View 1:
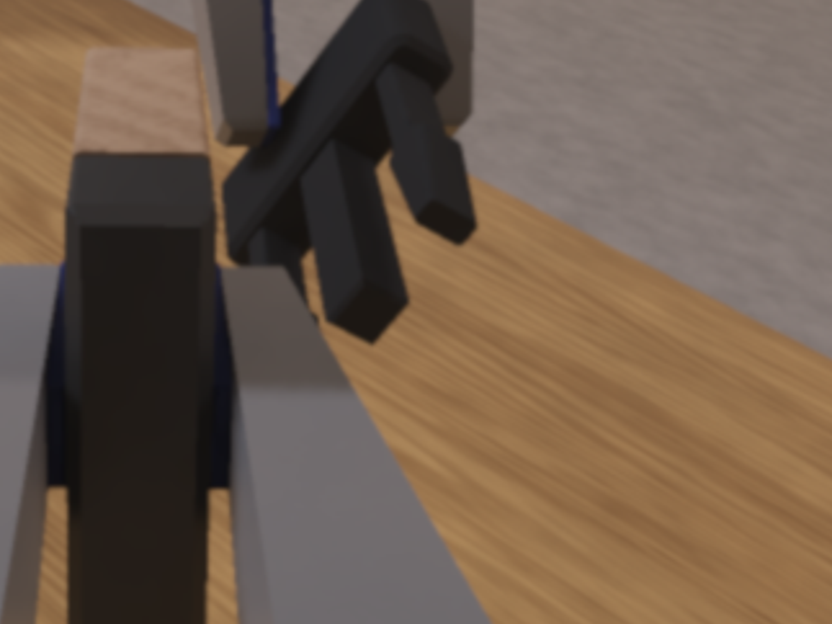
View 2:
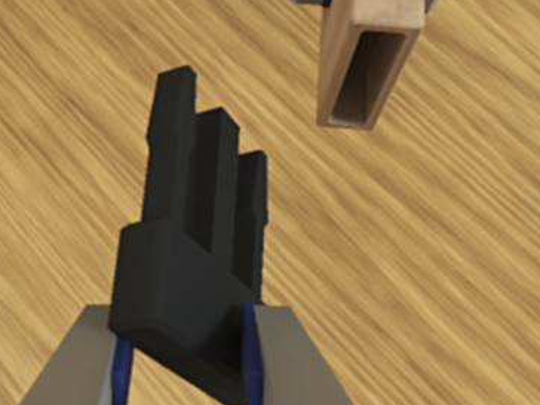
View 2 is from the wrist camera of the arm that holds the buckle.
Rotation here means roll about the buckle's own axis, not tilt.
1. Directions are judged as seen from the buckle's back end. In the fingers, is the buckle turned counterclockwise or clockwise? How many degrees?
30° counterclockwise
